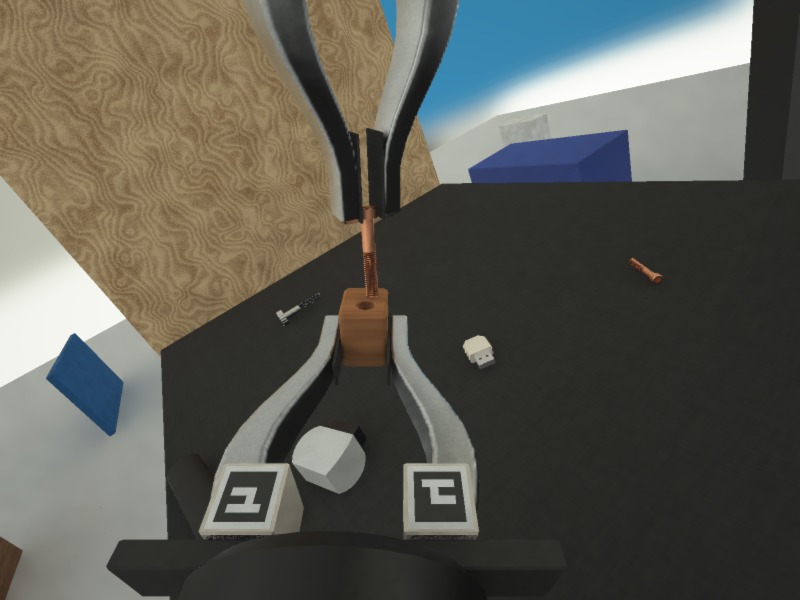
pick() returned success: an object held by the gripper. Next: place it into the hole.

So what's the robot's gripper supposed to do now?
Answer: Tilt the object's rear end 11° closer to the camera, pivoting on its leading end. Shift the object 2.8 mm left and 5.1 mm closer to the camera. Then push it straight in.
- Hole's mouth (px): [365, 304]
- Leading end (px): [372, 295]
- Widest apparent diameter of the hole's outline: 17 px
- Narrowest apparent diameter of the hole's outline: 9 px
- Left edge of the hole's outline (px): [357, 304]
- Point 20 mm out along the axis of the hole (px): [363, 256]
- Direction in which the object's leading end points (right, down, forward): [0.04, 0.94, 0.35]
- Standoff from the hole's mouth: 0.6 mm
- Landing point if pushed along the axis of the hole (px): [372, 297]
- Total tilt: 11°
